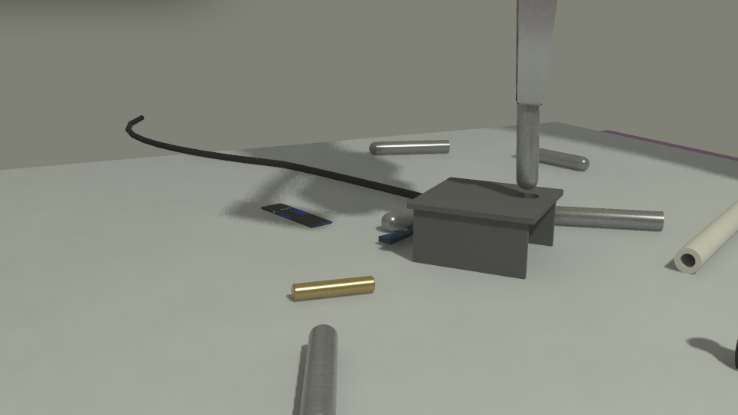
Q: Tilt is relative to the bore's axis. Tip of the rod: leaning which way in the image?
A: Right
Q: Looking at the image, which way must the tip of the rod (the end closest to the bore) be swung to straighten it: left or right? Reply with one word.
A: left
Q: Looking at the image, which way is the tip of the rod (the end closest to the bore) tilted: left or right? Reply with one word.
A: right
